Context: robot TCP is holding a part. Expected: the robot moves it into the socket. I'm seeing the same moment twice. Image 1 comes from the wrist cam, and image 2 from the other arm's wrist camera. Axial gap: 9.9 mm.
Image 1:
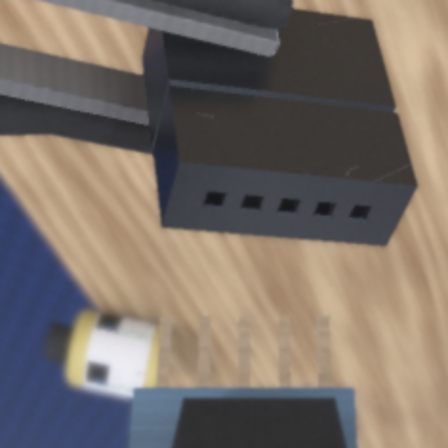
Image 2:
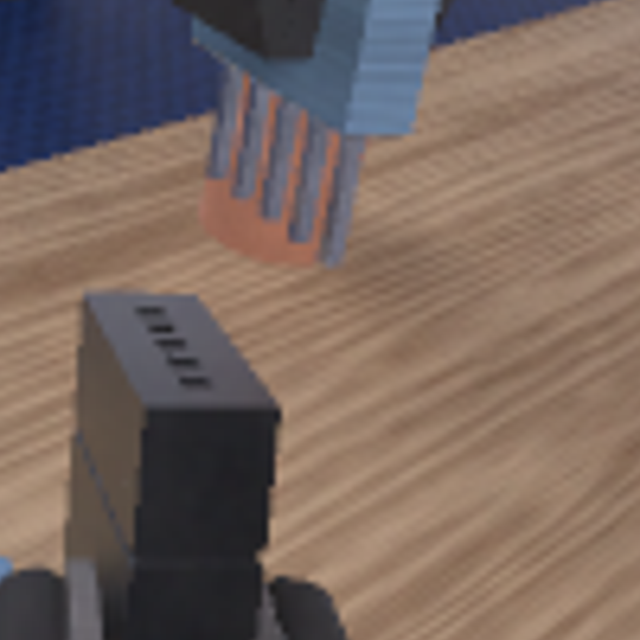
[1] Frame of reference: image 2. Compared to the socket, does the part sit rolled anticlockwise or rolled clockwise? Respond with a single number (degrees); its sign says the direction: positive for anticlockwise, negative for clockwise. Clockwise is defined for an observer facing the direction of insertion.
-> 15
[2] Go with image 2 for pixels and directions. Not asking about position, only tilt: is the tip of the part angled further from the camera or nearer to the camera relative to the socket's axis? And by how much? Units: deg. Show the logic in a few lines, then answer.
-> If it were straight, the part would be seen about 76° from end-on
It's seen about 70° from end-on
Its back end leans 76 - 70 = 6° nearer to the camera, so its tip points further from the camera
So: 6° further
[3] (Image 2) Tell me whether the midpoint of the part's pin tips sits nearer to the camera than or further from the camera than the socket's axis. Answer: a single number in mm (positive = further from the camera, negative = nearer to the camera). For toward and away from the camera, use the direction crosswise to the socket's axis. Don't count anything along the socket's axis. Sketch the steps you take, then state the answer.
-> Image 2: tip at (269, 217), socket at (172, 344)
Image 1: tip at (244, 319), socket at (289, 207)
Let g be the gap along the axis, d the offset away from image 2's camera, and s the offset to the right in image 2
s ≈ 5.4 mm
In image 2 it looks 8.3 mm out along the axis: 0.95 g + 0.32 d - 0.01 s = 8.3
In image 1 it looks -5.8 mm across the axis (right is positive): 0.77 d - 0.64 s = -5.8
Solving: g = 9.8 mm, d = -3.0 mm
So: -3.0
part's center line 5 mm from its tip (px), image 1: (244, 365)
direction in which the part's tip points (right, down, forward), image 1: [0.00, -0.85, 0.52]
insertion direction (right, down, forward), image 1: [-0.13, -0.84, 0.52]
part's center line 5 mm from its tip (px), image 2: (282, 142)
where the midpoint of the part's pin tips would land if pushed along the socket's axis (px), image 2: (254, 368)
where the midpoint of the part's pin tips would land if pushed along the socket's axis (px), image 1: (231, 235)
